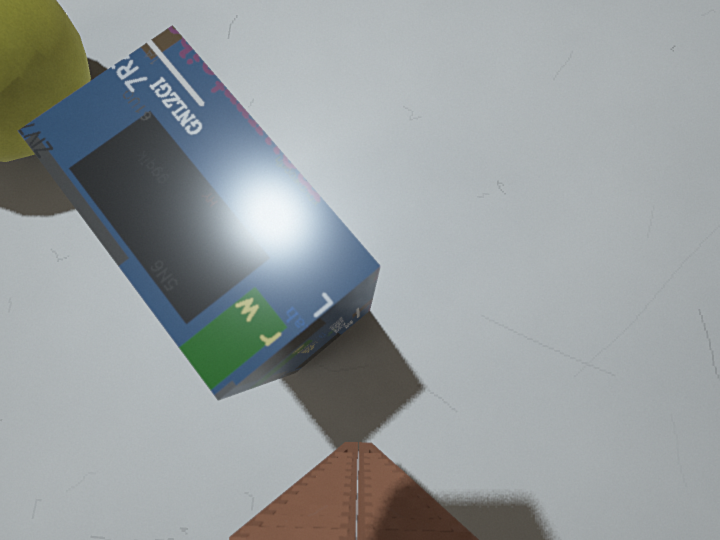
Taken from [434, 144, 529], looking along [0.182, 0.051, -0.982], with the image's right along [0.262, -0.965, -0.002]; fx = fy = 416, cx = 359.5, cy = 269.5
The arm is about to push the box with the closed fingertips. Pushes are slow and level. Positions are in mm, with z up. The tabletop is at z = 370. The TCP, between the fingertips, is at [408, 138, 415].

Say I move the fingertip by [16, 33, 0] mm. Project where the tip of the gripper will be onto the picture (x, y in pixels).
[253, 359]

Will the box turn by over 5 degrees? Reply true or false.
true

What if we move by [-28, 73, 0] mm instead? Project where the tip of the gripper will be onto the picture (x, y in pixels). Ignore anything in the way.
[50, 488]
